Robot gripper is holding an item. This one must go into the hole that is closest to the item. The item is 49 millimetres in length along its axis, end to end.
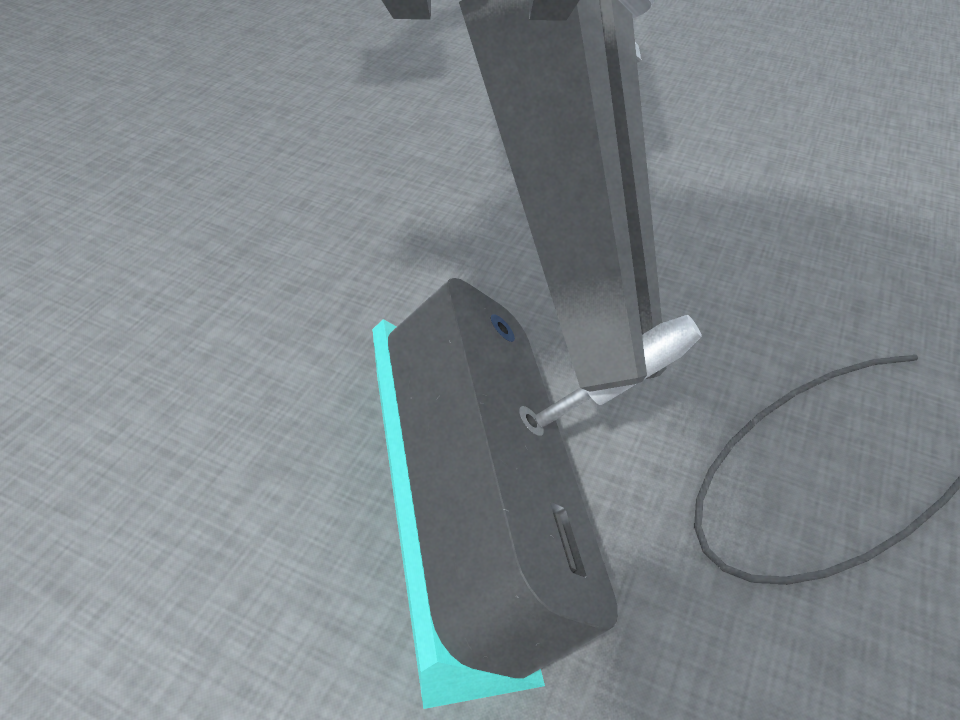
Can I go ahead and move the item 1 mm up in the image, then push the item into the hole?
No. Tilt the item's back end 5° up in the image, pivoting on its tip. Then make that move, and guide it straight in.
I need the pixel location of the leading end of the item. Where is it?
(538, 422)
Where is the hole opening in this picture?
(531, 420)
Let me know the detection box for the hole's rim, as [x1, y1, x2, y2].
[525, 413, 537, 427]
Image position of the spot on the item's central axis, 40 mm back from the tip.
(662, 345)
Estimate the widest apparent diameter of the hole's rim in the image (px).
17 px
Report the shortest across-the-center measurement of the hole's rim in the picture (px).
7 px
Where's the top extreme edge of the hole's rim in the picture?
(526, 414)
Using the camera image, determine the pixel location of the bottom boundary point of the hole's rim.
(536, 427)
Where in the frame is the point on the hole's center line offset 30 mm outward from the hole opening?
(615, 357)
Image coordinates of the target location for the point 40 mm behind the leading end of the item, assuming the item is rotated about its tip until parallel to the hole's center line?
(654, 335)
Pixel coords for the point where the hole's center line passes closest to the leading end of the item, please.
(535, 417)
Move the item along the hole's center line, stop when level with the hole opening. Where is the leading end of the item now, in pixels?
(534, 425)
